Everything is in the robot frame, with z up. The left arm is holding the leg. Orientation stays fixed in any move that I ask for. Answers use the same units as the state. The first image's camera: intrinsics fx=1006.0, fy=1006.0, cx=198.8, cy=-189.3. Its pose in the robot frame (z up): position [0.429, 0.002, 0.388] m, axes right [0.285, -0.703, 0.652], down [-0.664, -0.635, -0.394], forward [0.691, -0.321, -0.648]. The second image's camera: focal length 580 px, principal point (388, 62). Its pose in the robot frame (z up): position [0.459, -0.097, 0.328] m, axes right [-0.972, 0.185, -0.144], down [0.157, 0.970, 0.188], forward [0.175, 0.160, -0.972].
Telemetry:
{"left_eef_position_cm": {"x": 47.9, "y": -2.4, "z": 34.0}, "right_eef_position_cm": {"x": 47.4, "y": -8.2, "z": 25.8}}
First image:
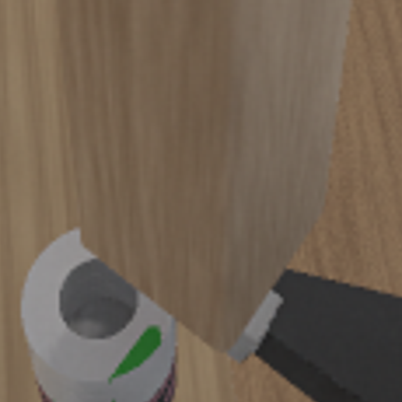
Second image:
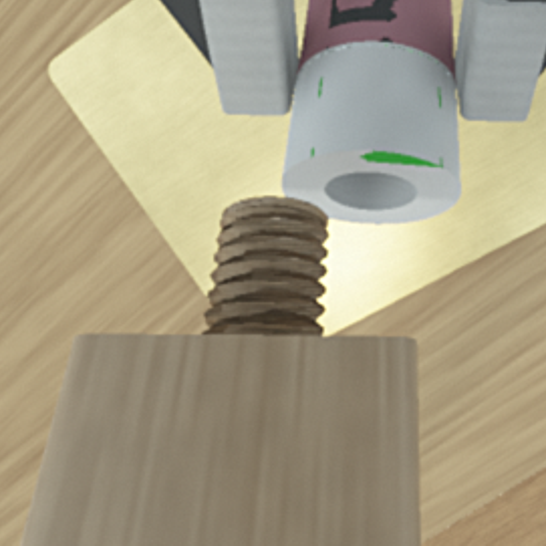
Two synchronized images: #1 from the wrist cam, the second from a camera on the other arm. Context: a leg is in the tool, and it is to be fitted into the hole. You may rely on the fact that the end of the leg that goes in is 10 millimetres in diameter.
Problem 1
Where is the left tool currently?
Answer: {"x": 47.9, "y": -2.4, "z": 34.0}
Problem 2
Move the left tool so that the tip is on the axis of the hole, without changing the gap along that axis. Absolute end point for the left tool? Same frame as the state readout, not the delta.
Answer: {"x": 47.4, "y": -1.4, "z": 33.1}
